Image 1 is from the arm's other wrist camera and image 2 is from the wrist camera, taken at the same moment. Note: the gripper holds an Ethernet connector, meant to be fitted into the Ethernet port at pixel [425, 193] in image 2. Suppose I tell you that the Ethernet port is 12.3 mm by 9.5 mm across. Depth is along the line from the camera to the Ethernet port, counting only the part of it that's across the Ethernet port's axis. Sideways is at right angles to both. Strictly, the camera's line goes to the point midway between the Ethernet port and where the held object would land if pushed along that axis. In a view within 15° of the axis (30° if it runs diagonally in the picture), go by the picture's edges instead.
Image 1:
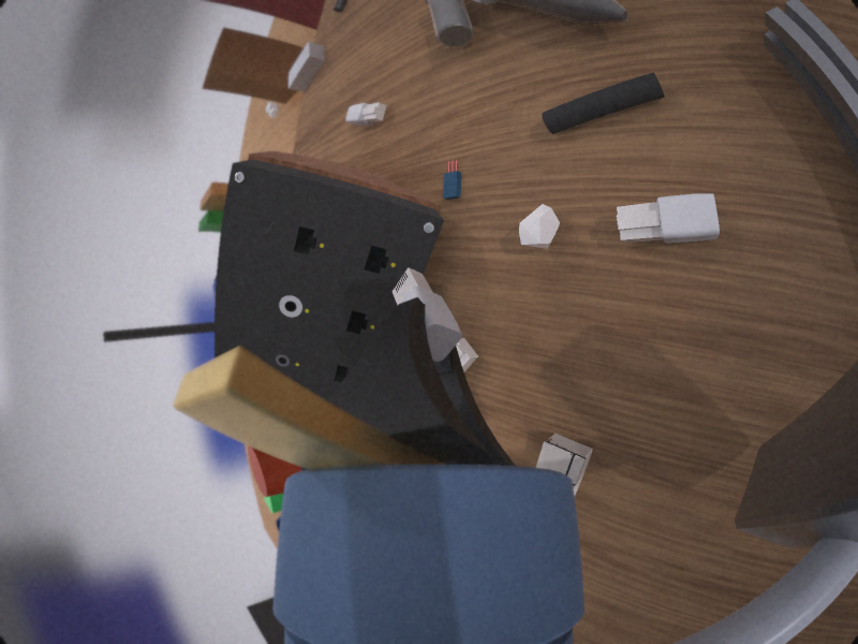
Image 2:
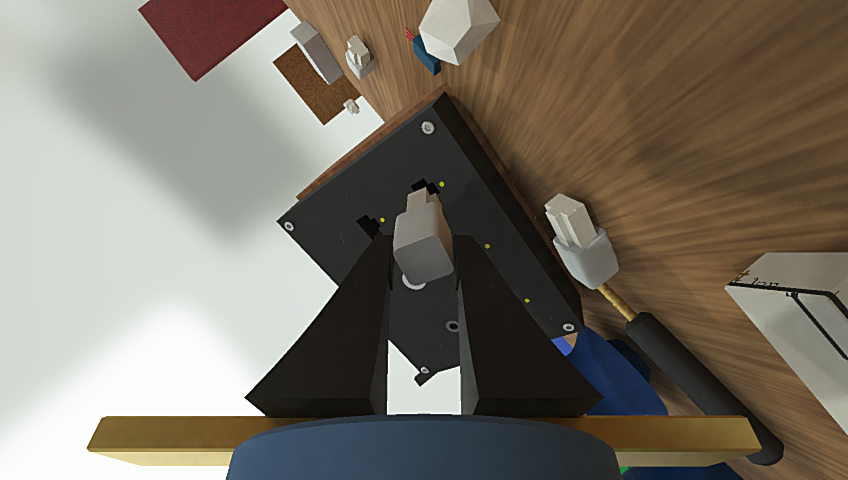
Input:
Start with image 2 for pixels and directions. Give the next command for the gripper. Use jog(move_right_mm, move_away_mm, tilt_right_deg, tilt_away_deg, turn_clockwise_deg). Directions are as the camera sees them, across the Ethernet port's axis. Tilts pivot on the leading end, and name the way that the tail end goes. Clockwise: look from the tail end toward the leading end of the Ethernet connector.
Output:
jog(-1.4, 12.1, -11, 9, -13)
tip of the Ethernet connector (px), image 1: [406, 282]
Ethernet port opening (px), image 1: [375, 259]
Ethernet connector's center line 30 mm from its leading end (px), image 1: [432, 333]
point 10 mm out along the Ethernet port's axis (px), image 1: [375, 267]
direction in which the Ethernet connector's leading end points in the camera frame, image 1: [-0.31, -0.62, 0.72]
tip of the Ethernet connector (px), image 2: [423, 205]
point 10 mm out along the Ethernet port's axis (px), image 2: [419, 204]
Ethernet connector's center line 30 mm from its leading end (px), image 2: [423, 252]
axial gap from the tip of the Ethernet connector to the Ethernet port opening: 29 mm
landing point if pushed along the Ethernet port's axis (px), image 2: [440, 171]
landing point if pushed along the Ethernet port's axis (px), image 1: [401, 257]
